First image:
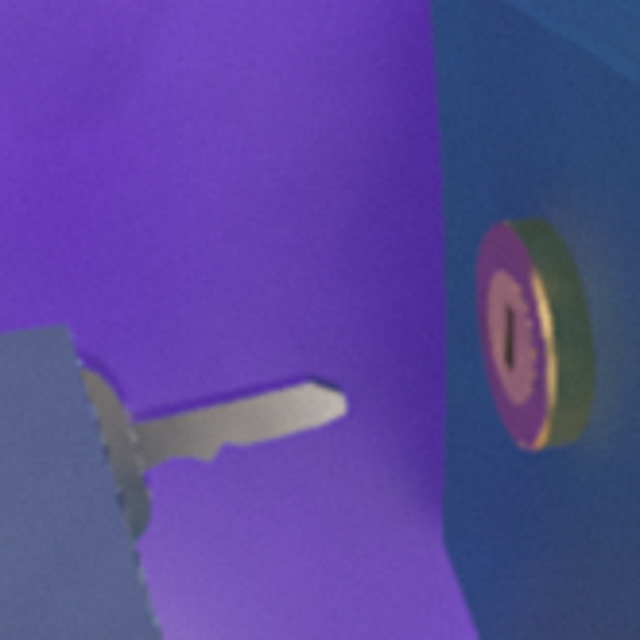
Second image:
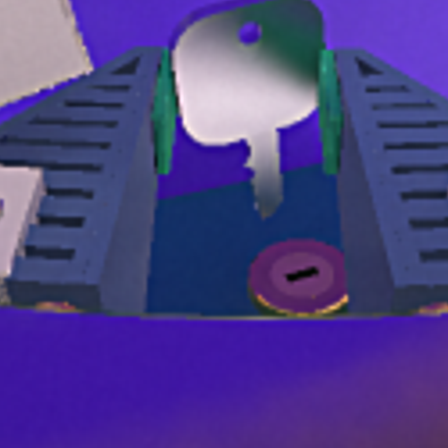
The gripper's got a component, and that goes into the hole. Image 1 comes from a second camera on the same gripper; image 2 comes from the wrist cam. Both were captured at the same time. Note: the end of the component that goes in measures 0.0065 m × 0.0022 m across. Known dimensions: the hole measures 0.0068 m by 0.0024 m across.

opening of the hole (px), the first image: [510, 337]
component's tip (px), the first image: [342, 398]
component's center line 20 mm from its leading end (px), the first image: [144, 443]
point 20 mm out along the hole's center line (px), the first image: [303, 373]
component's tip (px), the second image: [265, 212]
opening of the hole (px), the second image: [302, 274]
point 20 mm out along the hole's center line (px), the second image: [307, 202]
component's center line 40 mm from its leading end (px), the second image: [247, 36]
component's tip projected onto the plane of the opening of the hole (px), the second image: [263, 268]
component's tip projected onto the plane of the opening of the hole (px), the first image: [494, 371]
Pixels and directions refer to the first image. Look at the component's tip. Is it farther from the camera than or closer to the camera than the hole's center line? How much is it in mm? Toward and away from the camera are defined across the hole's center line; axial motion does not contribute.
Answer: farther, 7.2 mm
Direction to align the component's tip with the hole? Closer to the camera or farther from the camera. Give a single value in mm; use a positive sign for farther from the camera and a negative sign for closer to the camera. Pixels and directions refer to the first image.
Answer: -7.2
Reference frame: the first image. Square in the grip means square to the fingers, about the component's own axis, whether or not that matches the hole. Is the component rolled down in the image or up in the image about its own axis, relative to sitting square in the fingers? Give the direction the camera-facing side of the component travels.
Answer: up
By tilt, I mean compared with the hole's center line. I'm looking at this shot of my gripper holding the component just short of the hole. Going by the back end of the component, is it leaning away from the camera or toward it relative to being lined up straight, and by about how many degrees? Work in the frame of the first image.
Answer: Away from the camera, 3°
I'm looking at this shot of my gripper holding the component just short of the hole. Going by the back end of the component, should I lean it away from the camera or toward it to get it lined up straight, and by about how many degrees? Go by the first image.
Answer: Toward the camera, 3°
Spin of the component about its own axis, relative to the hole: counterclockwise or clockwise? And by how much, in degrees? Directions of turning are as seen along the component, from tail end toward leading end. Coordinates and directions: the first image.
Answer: Can't tell exactly from this view: probably between 15 degrees clockwise and 13 degrees counterclockwise. A closer look or another angle would help.
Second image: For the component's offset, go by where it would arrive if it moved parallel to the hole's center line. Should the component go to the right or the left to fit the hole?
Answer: It should go to the right.
